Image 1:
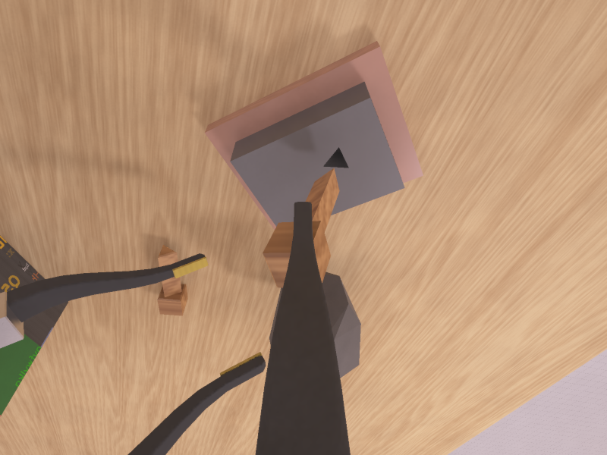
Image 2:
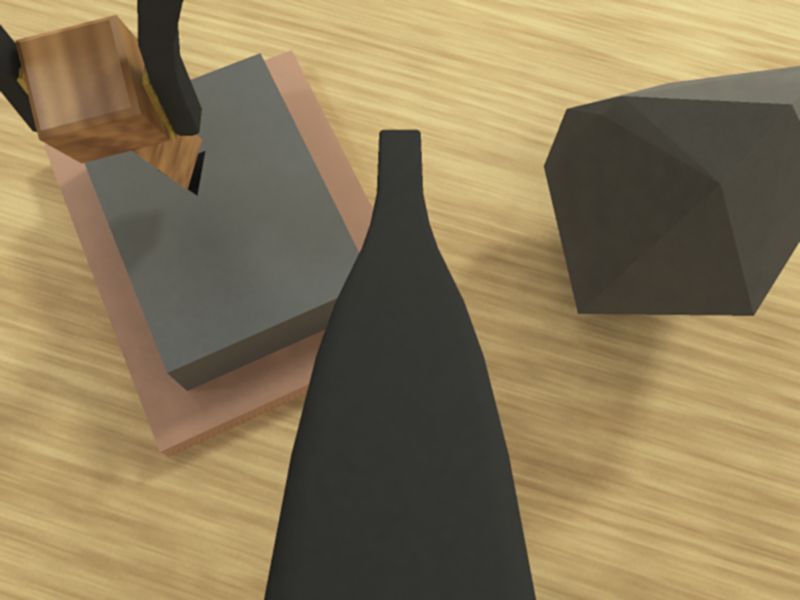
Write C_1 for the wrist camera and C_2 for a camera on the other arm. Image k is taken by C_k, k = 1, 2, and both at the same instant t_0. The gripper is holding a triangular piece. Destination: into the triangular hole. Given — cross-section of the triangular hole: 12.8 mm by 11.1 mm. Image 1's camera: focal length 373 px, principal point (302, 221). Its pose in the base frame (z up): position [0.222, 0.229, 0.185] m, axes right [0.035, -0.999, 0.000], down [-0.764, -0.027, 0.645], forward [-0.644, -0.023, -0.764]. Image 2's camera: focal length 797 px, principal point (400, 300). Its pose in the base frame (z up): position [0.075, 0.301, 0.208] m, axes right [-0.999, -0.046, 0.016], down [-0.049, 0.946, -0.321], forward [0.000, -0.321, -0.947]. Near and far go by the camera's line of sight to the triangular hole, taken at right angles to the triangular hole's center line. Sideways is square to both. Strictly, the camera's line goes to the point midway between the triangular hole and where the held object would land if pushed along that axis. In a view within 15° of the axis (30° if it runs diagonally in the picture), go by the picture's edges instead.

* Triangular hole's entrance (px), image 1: (337, 160)
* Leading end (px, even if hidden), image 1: (329, 179)
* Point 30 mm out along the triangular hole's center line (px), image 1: (342, 197)
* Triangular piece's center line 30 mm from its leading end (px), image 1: (313, 218)
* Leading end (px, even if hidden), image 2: (180, 161)
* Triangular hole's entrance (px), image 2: (186, 171)
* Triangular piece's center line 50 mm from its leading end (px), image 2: (99, 95)
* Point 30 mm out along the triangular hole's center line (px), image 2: (153, 105)
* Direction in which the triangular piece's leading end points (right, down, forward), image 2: [0.00, 0.05, 1.00]
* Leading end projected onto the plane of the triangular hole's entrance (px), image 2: (193, 186)
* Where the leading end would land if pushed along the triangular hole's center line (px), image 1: (328, 164)
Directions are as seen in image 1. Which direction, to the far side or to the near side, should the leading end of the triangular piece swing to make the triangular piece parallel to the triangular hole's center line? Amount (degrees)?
Near side, 3.2°
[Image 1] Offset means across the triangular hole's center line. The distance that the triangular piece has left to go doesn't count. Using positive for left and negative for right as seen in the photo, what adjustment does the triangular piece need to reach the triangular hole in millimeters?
-4 mm
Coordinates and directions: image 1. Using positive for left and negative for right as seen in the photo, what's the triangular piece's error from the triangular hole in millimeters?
+4 mm
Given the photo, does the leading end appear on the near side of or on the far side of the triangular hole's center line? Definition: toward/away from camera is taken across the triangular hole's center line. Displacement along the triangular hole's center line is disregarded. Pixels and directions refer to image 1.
Far side
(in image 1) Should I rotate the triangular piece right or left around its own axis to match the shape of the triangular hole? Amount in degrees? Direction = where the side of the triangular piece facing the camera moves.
Left, 10.8°
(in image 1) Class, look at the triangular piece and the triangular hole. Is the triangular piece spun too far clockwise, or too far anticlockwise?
clockwise
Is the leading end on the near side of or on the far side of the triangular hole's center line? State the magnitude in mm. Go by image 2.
Near side, 5 mm
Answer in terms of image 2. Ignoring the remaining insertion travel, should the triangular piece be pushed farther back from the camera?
Yes.
